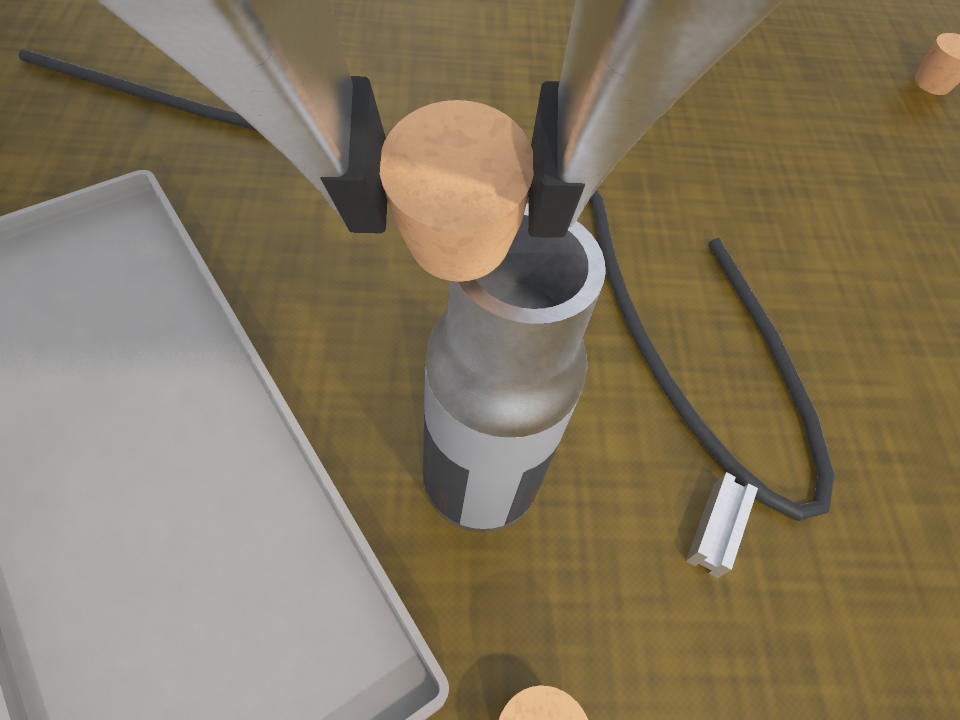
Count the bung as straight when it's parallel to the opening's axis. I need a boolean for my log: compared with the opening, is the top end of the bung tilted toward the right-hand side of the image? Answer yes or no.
no

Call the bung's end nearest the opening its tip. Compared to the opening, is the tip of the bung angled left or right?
Right.

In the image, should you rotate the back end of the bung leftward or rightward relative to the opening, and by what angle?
Rightward, 3°

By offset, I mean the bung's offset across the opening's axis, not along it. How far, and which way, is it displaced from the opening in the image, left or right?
14.1 mm left

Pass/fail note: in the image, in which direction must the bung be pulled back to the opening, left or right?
Right

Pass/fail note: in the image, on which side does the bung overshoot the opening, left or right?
Left

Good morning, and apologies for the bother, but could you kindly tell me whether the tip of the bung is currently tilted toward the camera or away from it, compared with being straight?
Away

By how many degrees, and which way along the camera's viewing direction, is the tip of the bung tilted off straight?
12° away from the camera

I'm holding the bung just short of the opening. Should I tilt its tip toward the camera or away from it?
Toward the camera.
